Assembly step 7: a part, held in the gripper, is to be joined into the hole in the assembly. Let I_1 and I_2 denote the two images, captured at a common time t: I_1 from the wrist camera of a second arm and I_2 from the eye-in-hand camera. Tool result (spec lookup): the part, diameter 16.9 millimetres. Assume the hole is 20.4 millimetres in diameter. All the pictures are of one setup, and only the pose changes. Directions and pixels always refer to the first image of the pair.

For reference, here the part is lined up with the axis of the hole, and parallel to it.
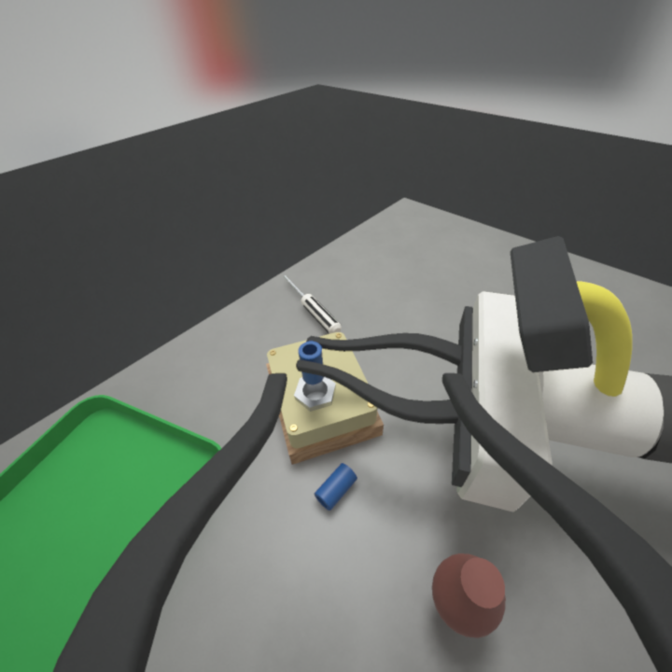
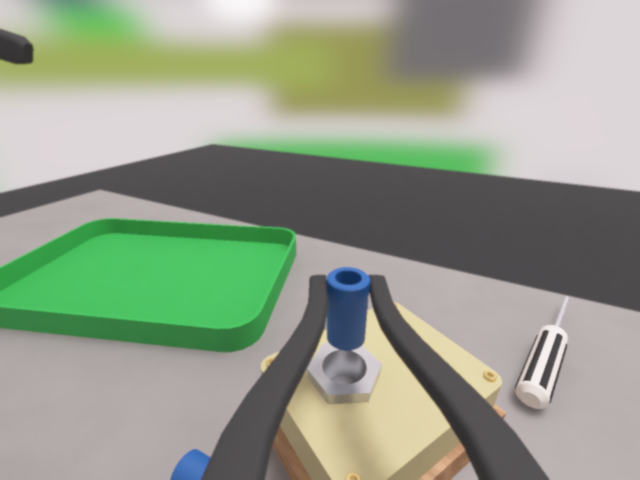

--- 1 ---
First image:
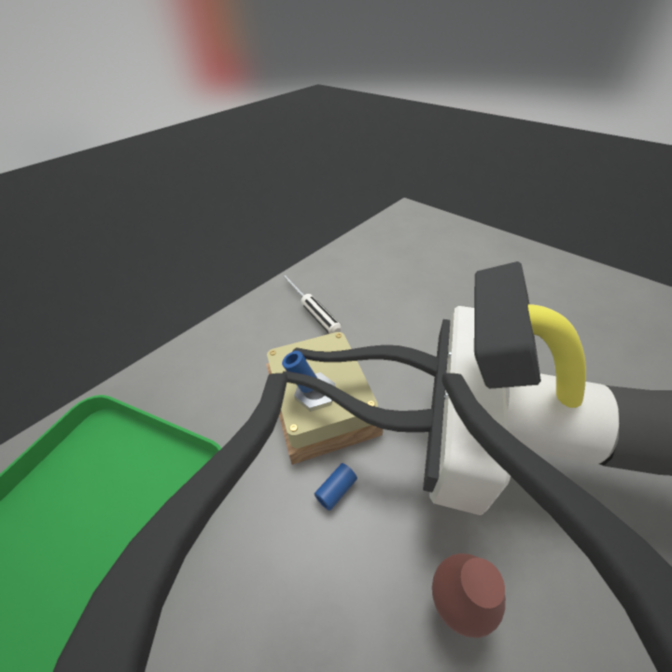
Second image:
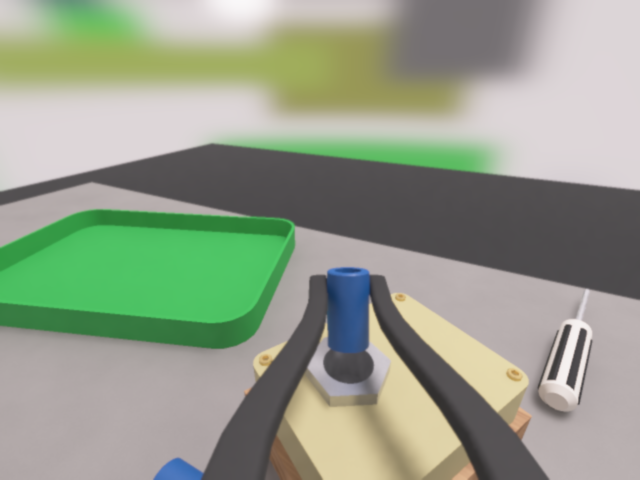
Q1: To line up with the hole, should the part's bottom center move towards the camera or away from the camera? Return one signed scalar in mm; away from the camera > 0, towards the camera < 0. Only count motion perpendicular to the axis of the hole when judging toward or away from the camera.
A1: -1.9

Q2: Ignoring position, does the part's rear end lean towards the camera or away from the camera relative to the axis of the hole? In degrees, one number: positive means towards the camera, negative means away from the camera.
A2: -9

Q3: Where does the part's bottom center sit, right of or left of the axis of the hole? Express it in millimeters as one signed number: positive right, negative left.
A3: -4.2

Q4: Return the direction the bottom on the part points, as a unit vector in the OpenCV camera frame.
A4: [0.38, 0.70, 0.60]
